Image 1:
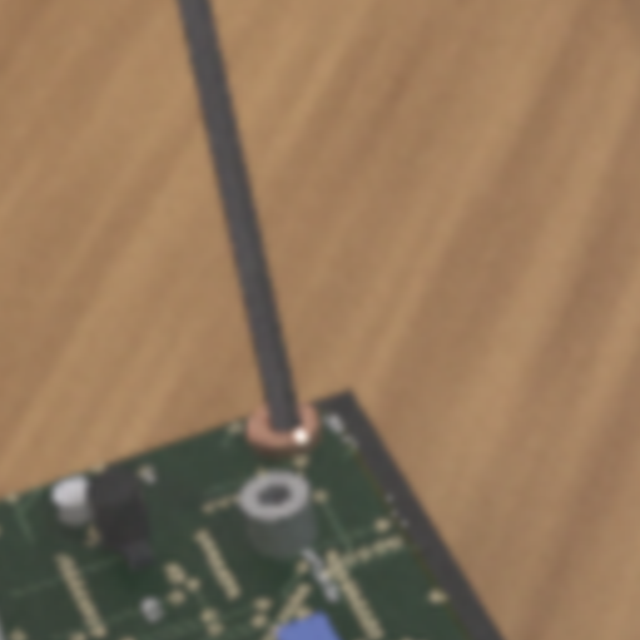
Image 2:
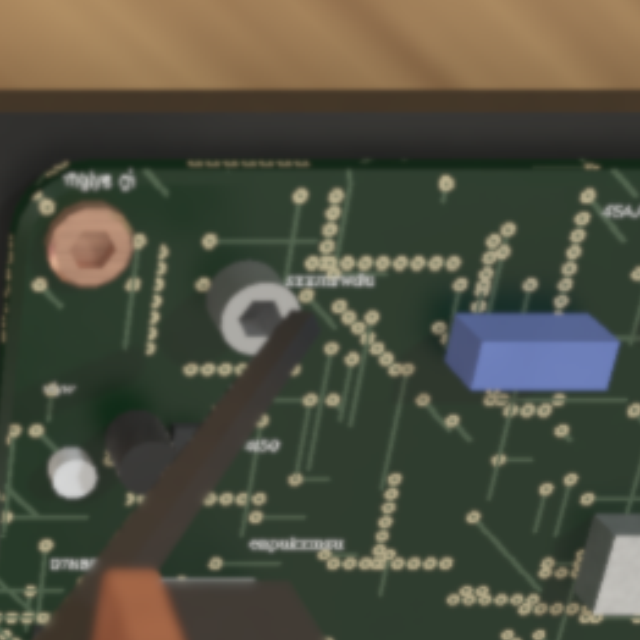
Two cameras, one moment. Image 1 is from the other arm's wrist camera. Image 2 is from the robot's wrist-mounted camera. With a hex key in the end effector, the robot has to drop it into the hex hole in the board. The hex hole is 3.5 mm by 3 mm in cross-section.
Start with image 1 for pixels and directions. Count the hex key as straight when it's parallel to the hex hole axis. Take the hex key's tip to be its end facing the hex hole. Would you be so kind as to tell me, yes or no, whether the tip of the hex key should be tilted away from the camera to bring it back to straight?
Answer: Yes

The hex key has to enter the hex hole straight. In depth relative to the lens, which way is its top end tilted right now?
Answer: Away from the lens

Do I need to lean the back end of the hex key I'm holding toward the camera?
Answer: Yes.

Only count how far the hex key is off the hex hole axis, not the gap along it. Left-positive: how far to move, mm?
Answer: 2.4 mm

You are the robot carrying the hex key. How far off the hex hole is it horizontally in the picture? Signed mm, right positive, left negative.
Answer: +2.4 mm
